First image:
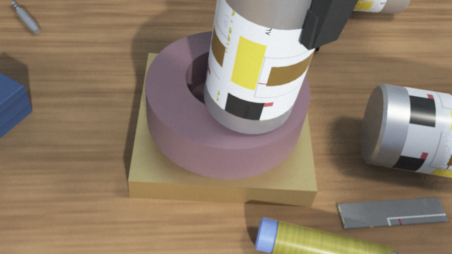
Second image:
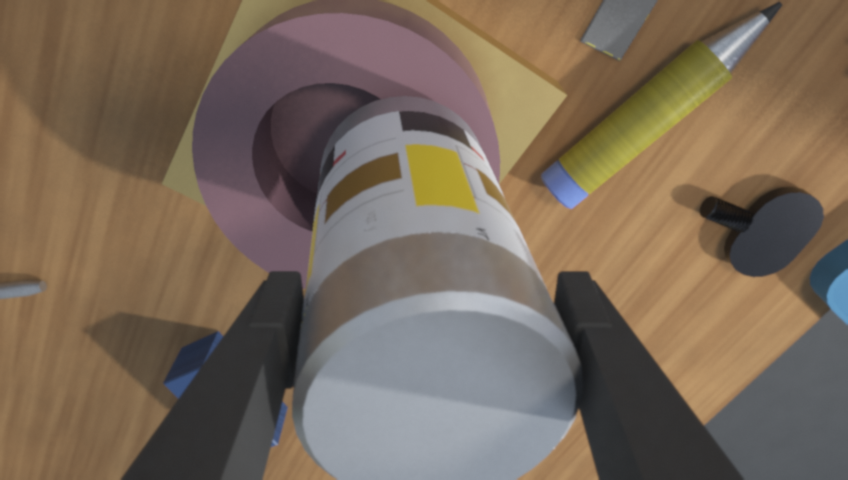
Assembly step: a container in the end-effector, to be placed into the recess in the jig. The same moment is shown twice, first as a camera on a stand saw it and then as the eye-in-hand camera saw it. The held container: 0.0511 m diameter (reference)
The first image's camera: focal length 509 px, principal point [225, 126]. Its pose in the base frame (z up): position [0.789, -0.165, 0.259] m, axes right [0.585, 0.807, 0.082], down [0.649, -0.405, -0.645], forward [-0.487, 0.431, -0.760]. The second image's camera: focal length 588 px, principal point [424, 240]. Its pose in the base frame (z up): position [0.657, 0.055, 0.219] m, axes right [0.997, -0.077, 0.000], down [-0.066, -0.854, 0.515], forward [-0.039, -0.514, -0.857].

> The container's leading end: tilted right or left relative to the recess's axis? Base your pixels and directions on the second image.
left
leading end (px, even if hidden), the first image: [247, 99]
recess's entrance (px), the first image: [229, 78]
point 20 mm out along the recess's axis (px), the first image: [232, 53]
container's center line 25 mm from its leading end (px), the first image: [255, 70]
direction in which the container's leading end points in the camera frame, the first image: [-0.13, 0.57, 0.81]
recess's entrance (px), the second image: [335, 165]
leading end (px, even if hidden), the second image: [402, 173]
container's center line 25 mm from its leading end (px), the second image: [408, 211]
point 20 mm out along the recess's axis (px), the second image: [326, 193]
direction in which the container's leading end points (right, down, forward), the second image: [-0.10, -0.52, 0.85]
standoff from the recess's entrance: 2.9 mm
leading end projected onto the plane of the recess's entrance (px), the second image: [403, 169]
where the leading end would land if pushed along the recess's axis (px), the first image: [247, 102]

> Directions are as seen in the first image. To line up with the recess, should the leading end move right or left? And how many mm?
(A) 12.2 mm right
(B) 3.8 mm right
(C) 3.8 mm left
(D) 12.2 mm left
D

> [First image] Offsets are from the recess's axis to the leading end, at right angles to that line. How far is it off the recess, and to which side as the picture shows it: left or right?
12.2 mm to the right
